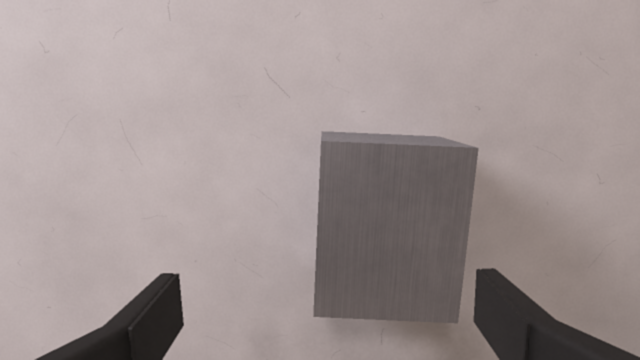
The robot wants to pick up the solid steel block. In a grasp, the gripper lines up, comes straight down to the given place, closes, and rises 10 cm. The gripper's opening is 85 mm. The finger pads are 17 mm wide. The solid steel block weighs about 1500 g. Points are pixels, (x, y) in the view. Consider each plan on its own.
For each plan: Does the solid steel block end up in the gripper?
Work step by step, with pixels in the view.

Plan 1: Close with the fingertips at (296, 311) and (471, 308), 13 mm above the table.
Way in: clear.
Between the pads: nothing. They close 6 mm to the side of it.
Answer: No

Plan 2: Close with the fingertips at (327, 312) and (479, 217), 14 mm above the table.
Way in: clear.
The fingers overlap it by 36 mm from their tips.
They meet a corner or a slope.
That's too steep for friction to hold.
Answer: No

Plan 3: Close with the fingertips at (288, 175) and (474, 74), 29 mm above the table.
Way in: clear.
The fingers overlap it by 22 mm from their tips.
They meet a corner or a slope.
That's too steep for friction to hold.
Answer: No

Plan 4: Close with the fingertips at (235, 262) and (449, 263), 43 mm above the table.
Way in: a finger hits the solid steel block at (459, 250).
Answer: No

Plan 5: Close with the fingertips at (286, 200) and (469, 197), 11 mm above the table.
Way in: clear.
The fingers overlap it by 40 mm from their tips.
Width at the pads: 57 mm
Once gripped, the pads press on it head-on.
Weight: about 1500 g
Center of mass: (382, 217), 5 mm horizontally from the middle of where it's gripped
The pads can hold that.
Answer: Yes

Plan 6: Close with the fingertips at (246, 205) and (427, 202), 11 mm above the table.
Way in: a finger hits the solid steel block at (457, 206).
Answer: No
